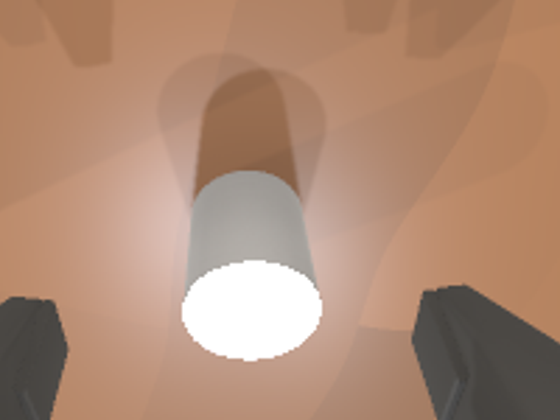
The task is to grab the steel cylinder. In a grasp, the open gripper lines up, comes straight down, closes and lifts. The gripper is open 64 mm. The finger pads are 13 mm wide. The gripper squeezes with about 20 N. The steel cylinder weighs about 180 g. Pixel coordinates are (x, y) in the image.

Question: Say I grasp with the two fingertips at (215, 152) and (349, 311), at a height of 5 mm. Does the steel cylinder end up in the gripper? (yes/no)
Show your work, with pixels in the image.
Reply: Way in: clear.
The fingers overlap it by 30 mm from their tips.
Width at the pads: 28 mm
Once gripped, the pads press on it about 5° from head-on.
Weight: about 180 g
Center of mass: (249, 261), 7 mm horizontally from the middle of where it's gripped
The pads can hold that.
Answer: yes
